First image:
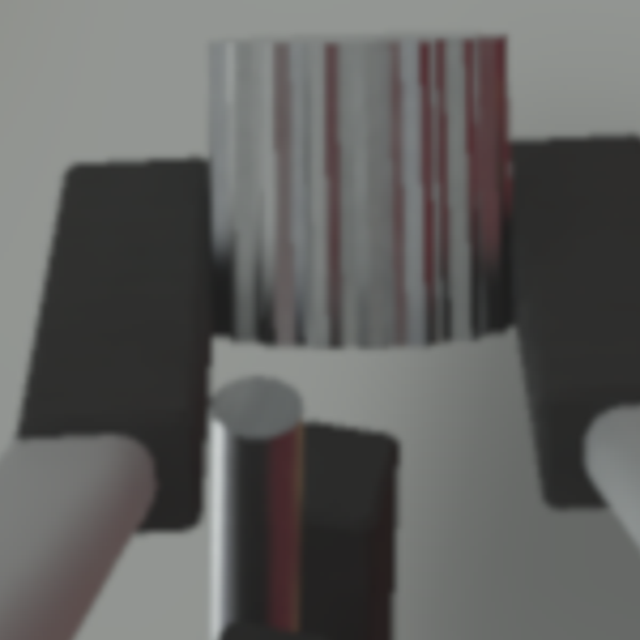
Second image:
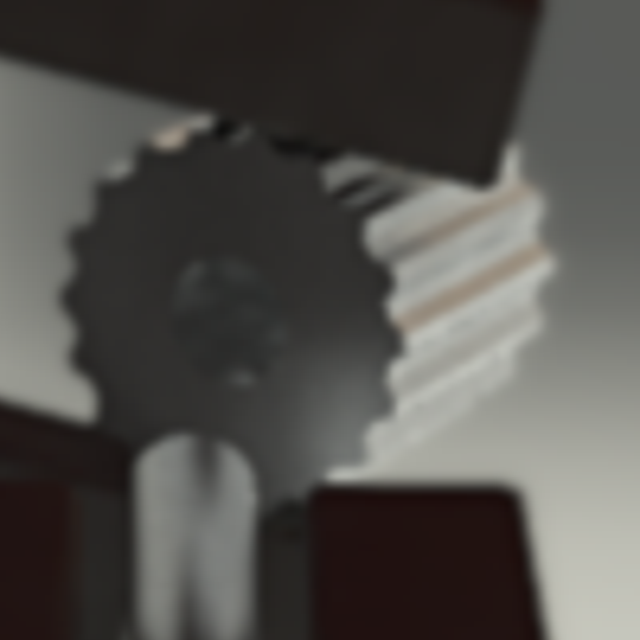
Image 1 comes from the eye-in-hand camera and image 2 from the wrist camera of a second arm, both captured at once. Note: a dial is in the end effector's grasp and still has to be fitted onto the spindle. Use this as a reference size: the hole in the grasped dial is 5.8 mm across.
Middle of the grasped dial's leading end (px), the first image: [362, 328]
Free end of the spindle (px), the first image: [256, 406]
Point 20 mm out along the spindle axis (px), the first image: [260, 109]
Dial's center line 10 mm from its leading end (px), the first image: [359, 151]
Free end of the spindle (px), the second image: [192, 492]
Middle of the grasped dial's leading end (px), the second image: [227, 321]
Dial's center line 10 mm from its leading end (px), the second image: [324, 272]
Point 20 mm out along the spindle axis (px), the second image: [192, 306]
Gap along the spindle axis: 5.3 mm
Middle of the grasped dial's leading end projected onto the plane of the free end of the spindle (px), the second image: [228, 371]
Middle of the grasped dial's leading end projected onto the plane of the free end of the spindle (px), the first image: [360, 404]
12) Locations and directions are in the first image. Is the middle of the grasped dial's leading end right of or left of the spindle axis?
Right
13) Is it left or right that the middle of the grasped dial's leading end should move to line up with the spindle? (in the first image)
Left
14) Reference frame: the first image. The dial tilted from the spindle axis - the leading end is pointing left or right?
Right
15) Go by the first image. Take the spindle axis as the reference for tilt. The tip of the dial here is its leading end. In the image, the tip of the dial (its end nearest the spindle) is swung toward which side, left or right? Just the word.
right
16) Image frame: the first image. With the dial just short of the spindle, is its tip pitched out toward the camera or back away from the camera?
Out toward the camera
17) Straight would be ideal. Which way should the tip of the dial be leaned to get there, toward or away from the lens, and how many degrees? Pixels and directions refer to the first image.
Away from the lens, 29°
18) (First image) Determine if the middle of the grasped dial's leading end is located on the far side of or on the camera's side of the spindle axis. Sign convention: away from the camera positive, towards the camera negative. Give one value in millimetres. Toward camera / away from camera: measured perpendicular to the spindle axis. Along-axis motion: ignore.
0.3
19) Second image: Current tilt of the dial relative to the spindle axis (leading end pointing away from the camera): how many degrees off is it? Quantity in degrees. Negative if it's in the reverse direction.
-10
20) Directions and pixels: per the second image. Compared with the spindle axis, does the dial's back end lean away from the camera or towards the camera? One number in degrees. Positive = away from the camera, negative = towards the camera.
10
